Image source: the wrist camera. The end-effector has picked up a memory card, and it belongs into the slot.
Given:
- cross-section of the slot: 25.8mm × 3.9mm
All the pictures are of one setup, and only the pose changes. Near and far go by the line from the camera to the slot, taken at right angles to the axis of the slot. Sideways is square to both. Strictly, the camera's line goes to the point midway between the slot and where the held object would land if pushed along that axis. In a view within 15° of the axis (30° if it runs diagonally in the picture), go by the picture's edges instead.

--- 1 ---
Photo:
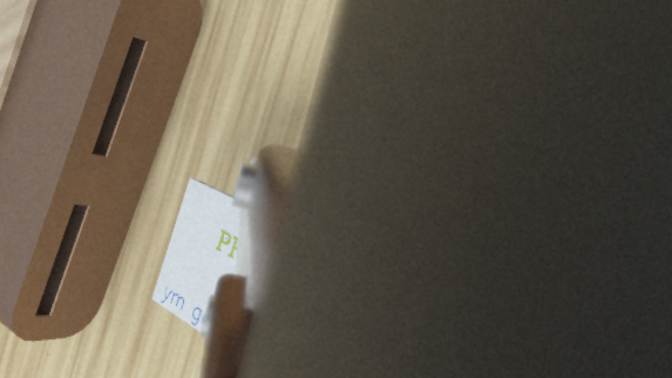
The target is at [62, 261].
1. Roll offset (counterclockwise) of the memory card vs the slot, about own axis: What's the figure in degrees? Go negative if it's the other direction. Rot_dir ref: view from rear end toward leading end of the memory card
0
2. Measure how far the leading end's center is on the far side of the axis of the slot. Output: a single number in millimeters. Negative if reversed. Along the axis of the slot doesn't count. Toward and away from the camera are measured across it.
-9.5
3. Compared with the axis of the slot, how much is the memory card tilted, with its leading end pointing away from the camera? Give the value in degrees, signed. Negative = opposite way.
9
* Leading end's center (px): [174, 238]

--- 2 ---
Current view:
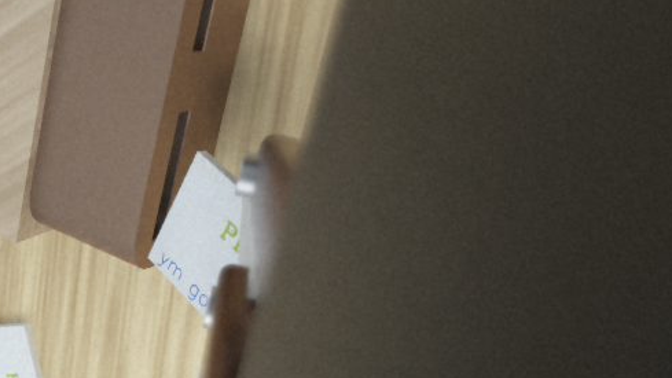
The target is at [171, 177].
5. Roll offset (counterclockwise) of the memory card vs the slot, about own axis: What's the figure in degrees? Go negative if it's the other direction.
0
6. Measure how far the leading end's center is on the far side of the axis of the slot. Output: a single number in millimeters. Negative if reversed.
-3.3
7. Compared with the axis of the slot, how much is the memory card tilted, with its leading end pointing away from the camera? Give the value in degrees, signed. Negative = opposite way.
9
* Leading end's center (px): [175, 204]

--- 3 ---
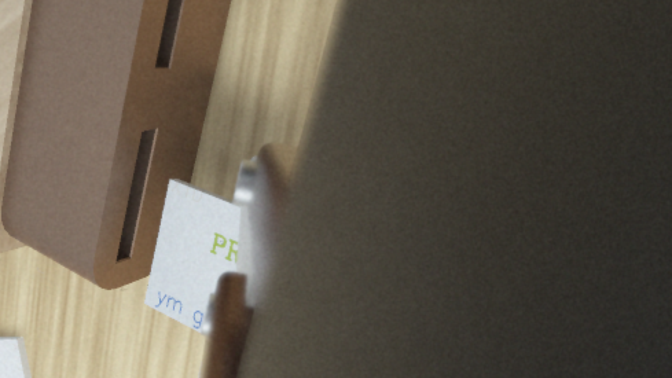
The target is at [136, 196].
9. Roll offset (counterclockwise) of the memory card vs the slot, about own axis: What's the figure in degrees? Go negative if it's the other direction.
-5
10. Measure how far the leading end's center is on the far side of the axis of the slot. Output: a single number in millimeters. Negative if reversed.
3.8
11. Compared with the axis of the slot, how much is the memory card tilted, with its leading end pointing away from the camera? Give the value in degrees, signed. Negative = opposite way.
5
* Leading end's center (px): [159, 241]

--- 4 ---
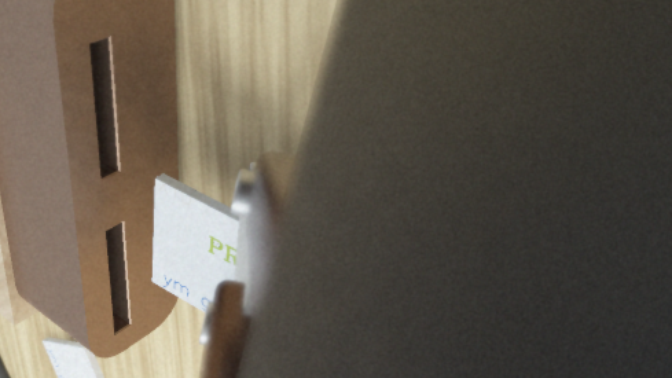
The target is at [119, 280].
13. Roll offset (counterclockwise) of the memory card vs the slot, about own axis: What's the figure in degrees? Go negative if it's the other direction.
1
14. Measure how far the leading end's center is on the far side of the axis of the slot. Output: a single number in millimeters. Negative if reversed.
-11.9
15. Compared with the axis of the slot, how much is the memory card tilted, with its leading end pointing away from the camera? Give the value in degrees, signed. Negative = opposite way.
-9
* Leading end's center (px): [156, 229]

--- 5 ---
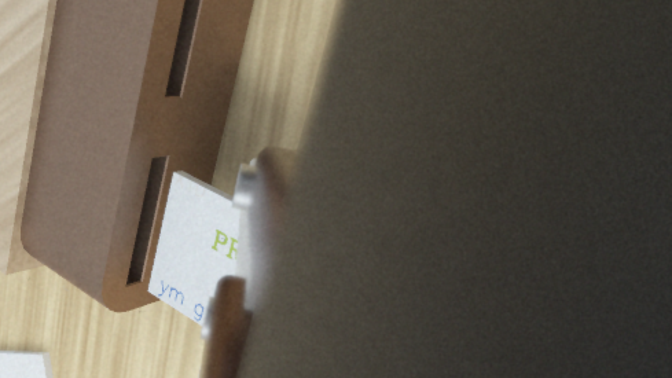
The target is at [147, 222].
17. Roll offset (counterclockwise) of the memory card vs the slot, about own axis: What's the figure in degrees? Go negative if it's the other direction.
0
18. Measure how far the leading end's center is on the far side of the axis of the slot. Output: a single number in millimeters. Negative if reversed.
0.0
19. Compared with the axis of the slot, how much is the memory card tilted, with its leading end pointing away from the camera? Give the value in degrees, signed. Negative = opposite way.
0
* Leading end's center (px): [163, 231]

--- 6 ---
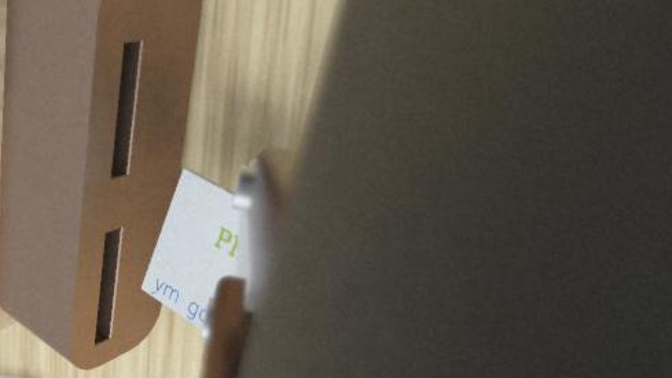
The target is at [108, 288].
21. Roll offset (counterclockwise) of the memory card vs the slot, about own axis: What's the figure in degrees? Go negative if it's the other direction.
-16
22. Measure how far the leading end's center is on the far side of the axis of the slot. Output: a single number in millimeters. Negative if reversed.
-10.3
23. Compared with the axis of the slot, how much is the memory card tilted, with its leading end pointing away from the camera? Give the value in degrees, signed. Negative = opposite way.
0
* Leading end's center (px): [165, 228]

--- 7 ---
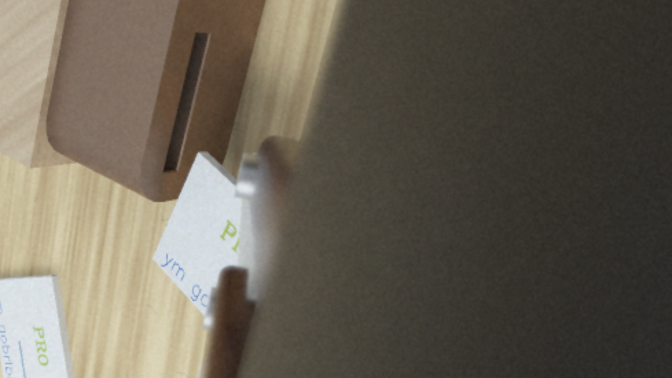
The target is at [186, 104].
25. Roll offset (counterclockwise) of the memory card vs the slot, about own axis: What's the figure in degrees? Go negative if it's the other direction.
2
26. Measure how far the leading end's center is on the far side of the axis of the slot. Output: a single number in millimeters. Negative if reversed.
7.2
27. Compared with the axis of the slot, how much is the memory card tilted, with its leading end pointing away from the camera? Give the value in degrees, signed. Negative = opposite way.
4
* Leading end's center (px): [178, 205]

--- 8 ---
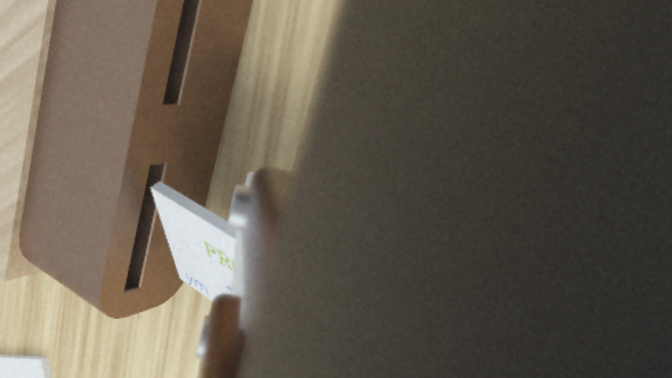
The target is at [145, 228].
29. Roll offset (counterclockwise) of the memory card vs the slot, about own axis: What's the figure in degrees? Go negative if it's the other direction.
32
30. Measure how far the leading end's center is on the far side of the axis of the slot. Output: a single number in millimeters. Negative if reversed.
1.0
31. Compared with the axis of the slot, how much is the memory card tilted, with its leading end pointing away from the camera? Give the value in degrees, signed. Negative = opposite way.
4
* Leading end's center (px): [169, 231]
